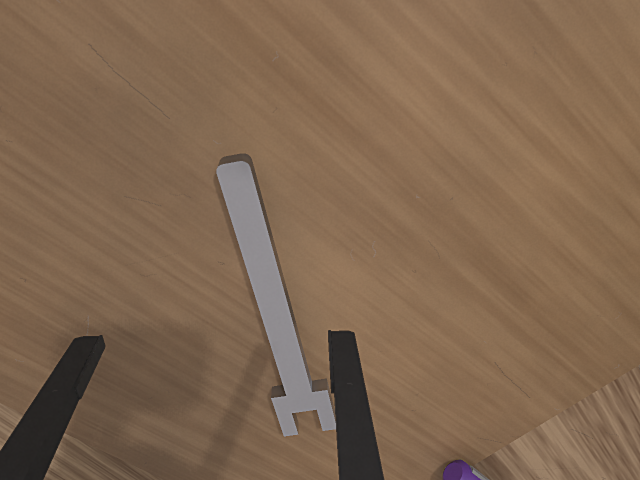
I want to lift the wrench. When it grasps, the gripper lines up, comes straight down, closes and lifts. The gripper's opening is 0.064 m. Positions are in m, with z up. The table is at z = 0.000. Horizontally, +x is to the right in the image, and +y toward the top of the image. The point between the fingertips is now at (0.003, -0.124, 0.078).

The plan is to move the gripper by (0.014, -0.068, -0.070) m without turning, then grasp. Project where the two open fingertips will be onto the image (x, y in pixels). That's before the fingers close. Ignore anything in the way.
(214, 346) and (350, 343)

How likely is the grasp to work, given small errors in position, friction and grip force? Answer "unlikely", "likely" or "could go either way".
could go either way

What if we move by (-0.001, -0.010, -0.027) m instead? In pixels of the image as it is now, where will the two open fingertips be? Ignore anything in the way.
(133, 306) and (322, 303)

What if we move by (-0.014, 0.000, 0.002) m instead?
(49, 346) and (277, 341)

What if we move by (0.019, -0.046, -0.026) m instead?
(205, 384) and (375, 380)

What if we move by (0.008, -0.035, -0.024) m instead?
(169, 368) and (346, 364)

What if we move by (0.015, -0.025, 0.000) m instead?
(170, 399) and (376, 394)
